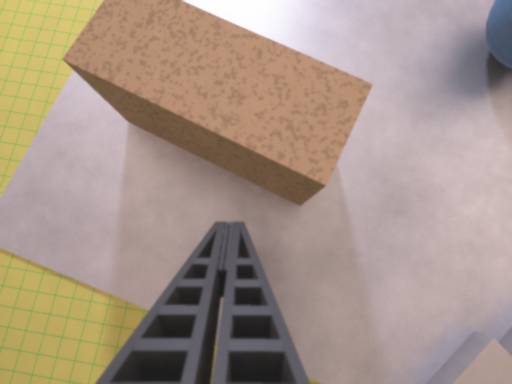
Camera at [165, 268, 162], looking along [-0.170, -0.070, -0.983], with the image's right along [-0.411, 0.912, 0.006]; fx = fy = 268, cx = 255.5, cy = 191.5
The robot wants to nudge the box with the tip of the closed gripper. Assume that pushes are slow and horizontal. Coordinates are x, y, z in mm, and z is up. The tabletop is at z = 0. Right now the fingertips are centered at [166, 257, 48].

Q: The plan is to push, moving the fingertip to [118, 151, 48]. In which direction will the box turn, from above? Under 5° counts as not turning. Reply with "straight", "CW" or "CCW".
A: CW

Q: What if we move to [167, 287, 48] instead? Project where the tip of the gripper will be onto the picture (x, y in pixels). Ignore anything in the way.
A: [295, 266]

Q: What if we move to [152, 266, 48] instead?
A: [262, 211]
